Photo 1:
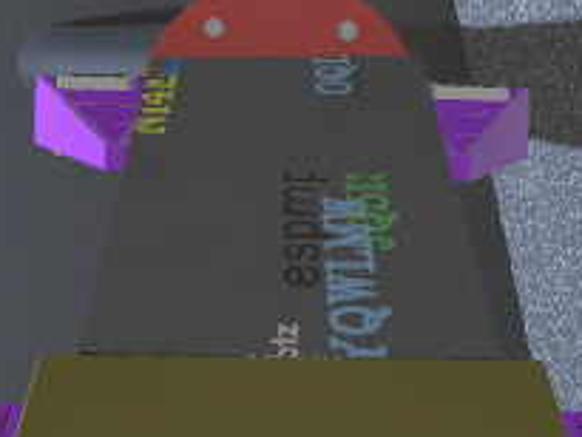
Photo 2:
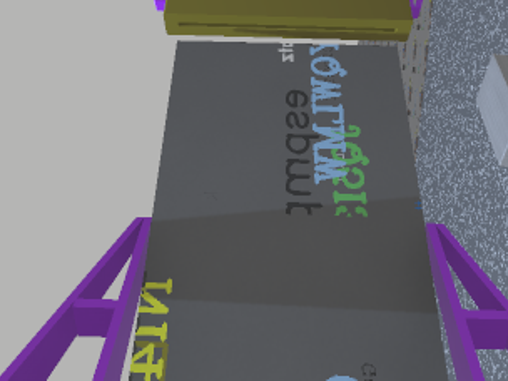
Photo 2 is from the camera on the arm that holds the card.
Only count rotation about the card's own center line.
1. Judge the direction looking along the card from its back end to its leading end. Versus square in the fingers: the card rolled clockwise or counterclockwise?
Clockwise
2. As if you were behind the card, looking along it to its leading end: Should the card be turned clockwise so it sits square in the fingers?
No
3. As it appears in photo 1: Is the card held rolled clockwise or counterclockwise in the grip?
Counterclockwise
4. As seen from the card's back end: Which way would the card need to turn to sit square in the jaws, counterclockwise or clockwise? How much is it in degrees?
2° counterclockwise
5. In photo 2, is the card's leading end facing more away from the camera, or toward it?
Away
